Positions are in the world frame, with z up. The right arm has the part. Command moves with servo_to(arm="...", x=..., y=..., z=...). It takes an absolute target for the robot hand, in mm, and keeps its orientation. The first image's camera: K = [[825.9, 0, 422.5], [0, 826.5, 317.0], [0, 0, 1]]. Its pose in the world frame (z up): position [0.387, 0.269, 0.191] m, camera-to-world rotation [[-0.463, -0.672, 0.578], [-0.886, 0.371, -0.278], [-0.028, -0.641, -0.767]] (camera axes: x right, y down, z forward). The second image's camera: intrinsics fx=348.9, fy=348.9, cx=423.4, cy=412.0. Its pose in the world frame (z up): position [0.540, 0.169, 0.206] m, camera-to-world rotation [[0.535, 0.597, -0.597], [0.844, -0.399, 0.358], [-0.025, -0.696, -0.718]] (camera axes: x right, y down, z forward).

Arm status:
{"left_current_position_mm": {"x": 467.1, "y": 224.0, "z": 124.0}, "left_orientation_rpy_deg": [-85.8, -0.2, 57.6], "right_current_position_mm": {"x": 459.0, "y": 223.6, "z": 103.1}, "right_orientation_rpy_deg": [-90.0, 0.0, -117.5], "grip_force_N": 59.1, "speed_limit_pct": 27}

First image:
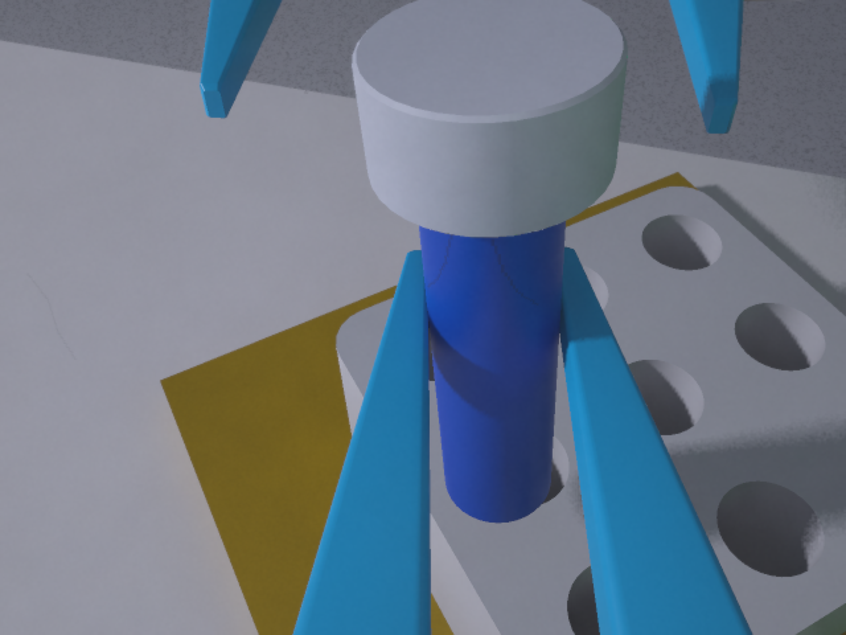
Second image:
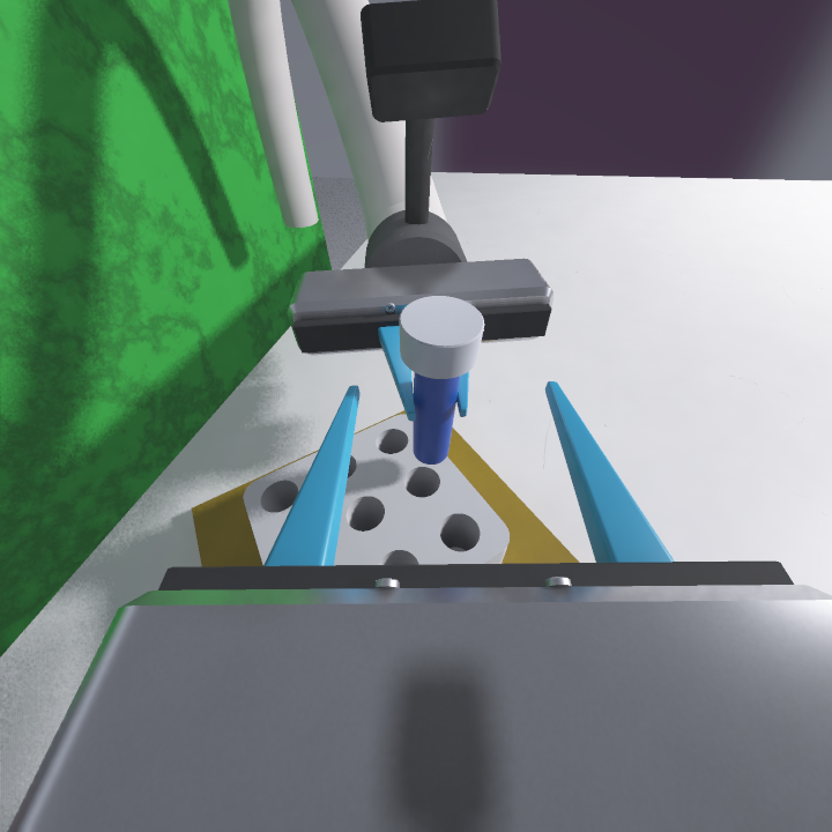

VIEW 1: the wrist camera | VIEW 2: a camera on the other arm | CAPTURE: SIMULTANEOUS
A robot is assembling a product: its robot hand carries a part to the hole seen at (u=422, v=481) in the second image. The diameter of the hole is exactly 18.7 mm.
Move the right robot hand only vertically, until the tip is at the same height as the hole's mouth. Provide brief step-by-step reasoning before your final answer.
Now at {"x": 459.0, "y": 223.6, "z": 103.1}
Move by {"x": 0.0, "y": 0.0, "z": -13.4}
x: 459.0 + 0.0 = 459.0
y: 223.6 + 0.0 = 223.6
z: 103.1 - 13.4 = 89.7
Answer: servo_to(arm="right", x=459.0, y=223.6, z=89.7)

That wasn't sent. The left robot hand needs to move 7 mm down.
servo_to(arm="left", x=467.1, y=224.0, z=117.0)
